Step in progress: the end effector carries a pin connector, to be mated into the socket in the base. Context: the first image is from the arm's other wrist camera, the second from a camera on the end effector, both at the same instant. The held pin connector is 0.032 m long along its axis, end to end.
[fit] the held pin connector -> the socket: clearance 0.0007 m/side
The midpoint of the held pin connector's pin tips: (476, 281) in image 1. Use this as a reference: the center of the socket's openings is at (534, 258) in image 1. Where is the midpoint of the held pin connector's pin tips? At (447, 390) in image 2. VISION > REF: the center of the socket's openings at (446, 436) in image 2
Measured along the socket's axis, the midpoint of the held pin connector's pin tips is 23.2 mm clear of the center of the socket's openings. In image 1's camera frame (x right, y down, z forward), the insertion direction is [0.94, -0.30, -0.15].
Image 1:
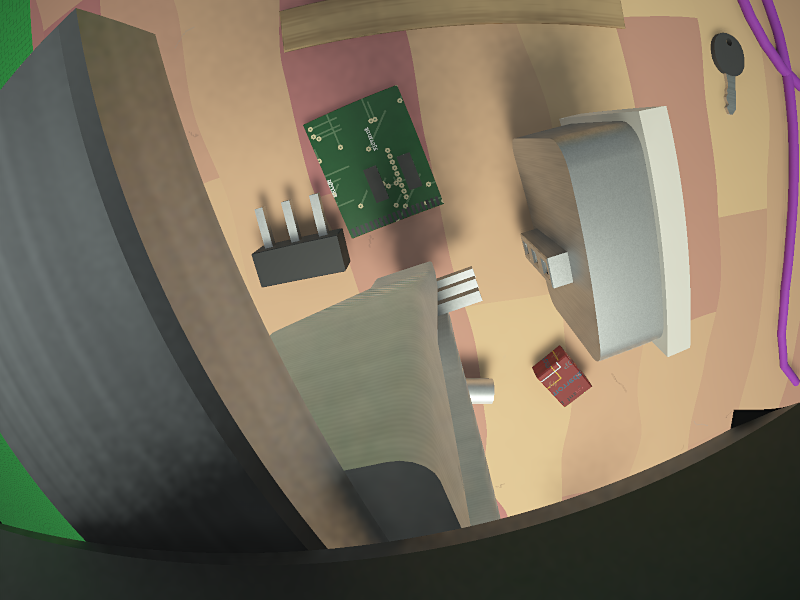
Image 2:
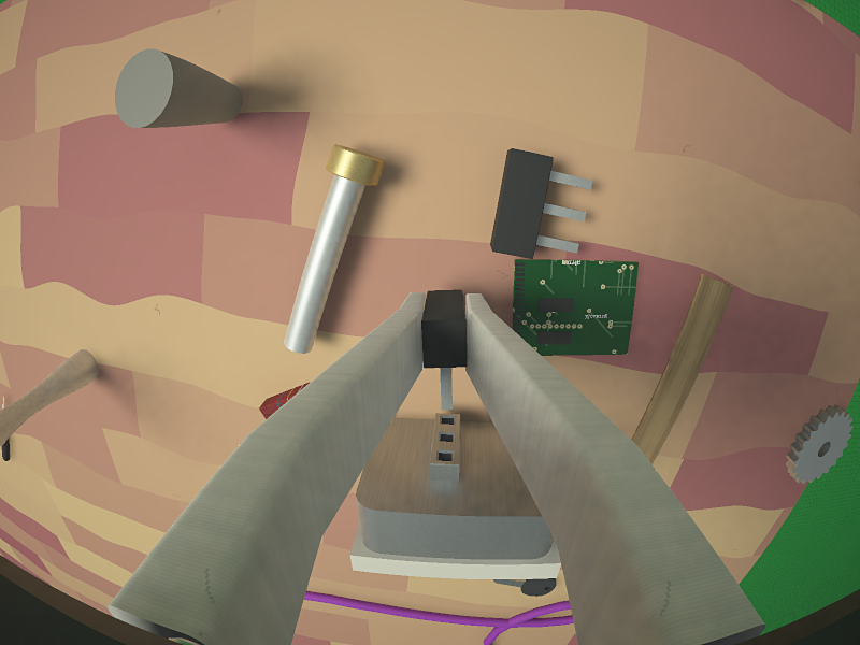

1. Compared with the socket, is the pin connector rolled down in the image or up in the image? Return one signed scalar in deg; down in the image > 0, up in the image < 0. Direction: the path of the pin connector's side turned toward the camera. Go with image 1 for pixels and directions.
-2
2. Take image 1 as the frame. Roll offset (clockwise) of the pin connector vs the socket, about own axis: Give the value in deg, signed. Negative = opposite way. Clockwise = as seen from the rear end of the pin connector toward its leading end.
-2
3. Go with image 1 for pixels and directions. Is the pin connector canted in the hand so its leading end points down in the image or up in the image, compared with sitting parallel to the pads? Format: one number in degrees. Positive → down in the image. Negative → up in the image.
-3
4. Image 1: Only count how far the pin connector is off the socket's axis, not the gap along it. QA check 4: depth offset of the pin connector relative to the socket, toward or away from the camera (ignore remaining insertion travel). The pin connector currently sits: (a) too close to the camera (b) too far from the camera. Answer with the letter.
a
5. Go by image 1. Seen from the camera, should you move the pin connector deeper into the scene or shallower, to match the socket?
Deeper
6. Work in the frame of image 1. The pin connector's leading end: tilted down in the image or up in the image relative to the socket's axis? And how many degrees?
Up, 2°
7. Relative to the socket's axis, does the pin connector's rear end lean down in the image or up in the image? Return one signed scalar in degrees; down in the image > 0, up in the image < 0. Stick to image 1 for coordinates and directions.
2
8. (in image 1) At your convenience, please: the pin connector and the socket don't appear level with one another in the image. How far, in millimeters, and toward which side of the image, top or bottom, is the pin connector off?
Toward the bottom, 1.7 mm
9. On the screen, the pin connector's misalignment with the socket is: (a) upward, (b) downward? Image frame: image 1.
(b) downward
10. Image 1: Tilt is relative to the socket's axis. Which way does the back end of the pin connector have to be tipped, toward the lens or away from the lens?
Toward the lens
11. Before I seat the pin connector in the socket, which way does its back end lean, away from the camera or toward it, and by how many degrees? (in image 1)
Away from the camera, by 3 degrees.
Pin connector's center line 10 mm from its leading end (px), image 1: (450, 291)
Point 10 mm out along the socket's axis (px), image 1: (509, 266)
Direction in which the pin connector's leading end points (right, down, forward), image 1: [0.92, -0.33, -0.20]
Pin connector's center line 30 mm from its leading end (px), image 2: (444, 308)
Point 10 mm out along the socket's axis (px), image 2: (447, 415)
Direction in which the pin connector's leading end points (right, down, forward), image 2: [0.04, 0.95, 0.30]
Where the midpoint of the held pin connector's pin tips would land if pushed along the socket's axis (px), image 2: (445, 442)
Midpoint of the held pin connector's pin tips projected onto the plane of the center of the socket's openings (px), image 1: (538, 262)
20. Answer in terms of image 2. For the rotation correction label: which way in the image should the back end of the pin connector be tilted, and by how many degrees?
Right, 3°
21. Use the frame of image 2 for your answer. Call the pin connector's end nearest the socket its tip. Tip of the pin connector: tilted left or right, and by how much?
Right by 3°
